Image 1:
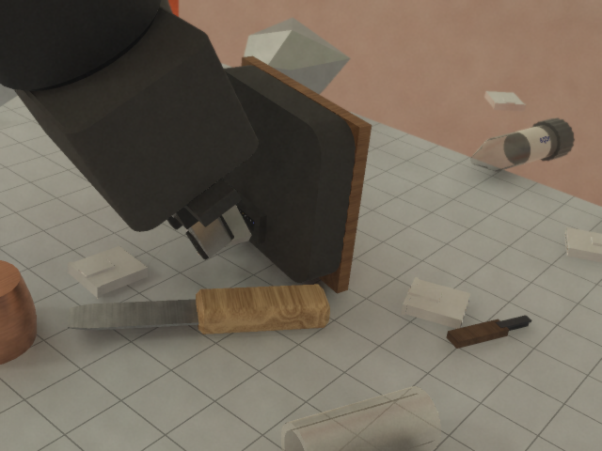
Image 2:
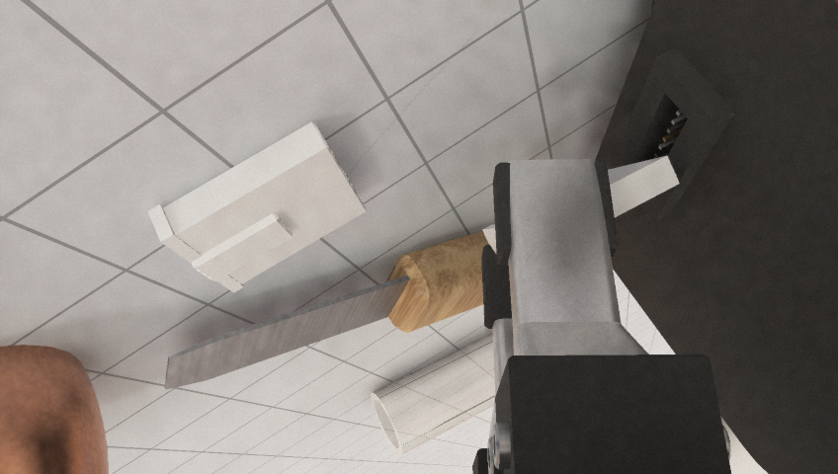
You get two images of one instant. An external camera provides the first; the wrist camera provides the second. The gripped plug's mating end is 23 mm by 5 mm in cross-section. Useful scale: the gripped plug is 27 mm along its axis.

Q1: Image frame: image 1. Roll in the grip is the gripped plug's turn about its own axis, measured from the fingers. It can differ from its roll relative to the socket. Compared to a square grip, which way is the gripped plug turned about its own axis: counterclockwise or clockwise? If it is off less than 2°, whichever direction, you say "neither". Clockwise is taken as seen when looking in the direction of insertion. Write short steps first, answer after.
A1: Across its leading end, its midline runs from (230, 198) to (250, 237)
Square in the fingers, that would run from (228, 207) to (252, 229)
So it's rolled about 28° clockwise
=> Clockwise
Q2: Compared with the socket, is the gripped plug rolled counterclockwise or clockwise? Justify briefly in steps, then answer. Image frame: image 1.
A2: Across its leading end, its midline runs from (230, 198) to (250, 237)
Matched to the socket, that would run from (228, 207) to (252, 229)
So it's rolled about 28° clockwise
=> Clockwise
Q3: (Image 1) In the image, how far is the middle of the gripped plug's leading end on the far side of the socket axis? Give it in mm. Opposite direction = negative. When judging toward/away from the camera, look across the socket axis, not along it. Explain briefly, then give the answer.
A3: Image 1: leading end at (240, 218), socket at (241, 215)
Image 2: leading end at (638, 176), socket at (655, 147)
Let g be the gap along the axis, d the offset away from image 1's camera, and s the offset downward in image 1
s ≈ 1.1 mm
In image 1 it looks 0.8 mm out along the axis: 0.89 g + 0.46 d = 0.8
In image 2 it looks 3.2 mm across the axis (down is positive): -0.82 d - 0.57 s = 3.2
Solving: g = 3.3 mm, d = -4.7 mm
=> -4.7
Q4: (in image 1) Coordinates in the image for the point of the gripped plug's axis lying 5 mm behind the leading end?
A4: (230, 220)
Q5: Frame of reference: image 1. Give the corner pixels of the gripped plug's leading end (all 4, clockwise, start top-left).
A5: (231, 195), (252, 235), (249, 240), (228, 201)
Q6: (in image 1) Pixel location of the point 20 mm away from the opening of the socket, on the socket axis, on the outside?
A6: (204, 224)
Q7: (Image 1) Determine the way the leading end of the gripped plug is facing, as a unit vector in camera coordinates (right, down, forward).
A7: [0.82, -0.22, 0.53]
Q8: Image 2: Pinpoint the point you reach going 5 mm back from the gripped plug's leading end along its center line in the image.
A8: (615, 188)
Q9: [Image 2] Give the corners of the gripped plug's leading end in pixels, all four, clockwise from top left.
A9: (602, 170), (668, 154), (681, 182), (612, 194)
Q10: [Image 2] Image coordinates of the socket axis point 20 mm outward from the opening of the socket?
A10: (558, 196)
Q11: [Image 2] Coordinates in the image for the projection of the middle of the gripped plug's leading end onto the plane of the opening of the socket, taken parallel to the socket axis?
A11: (653, 168)
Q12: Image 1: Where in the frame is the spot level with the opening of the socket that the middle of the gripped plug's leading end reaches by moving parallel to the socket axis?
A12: (246, 216)
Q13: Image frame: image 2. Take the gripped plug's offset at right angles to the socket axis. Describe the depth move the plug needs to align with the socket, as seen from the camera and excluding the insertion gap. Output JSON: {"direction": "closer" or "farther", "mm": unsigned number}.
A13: {"direction": "closer", "mm": 3.7}
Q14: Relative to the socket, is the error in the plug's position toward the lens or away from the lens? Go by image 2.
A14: Away from the lens
